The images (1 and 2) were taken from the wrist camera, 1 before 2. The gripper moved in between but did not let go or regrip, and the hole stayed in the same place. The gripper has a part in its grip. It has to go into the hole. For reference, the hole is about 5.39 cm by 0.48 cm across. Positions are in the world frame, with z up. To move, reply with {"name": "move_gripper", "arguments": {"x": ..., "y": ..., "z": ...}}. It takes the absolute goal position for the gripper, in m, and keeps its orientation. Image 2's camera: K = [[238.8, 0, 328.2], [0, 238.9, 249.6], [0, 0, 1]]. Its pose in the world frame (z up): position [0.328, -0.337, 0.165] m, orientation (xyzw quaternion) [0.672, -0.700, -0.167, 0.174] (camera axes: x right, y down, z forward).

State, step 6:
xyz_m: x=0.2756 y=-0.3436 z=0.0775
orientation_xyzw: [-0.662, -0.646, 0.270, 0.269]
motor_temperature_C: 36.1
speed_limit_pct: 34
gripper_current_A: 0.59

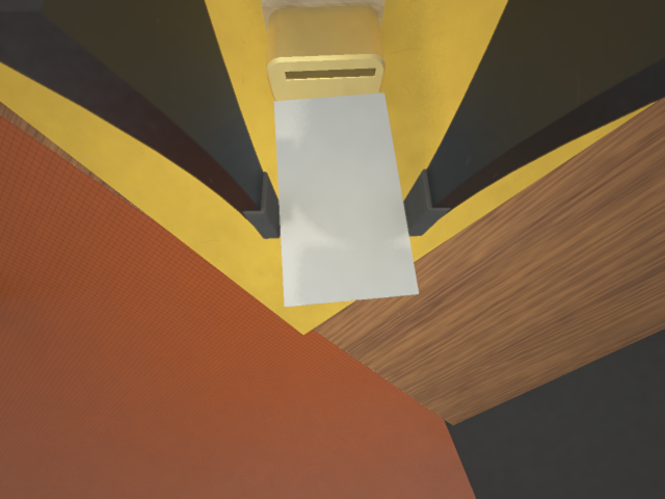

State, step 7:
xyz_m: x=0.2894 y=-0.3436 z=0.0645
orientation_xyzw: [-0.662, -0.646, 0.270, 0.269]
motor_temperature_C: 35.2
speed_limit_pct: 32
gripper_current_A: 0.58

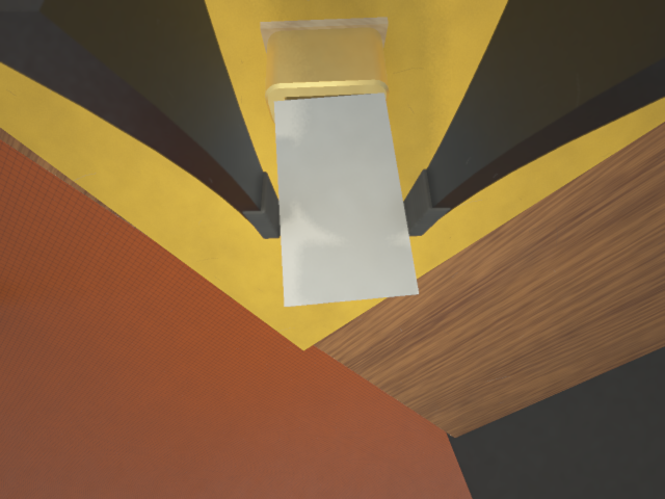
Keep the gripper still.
{"name": "move_gripper", "arguments": {"x": 0.2894, "y": -0.3436, "z": 0.0645}}

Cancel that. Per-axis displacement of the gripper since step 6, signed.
x=0.0138 y=0.0000 z=-0.0130

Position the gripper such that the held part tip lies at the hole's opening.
{"name": "move_gripper", "arguments": {"x": 0.2917, "y": -0.3457, "z": 0.0389}}
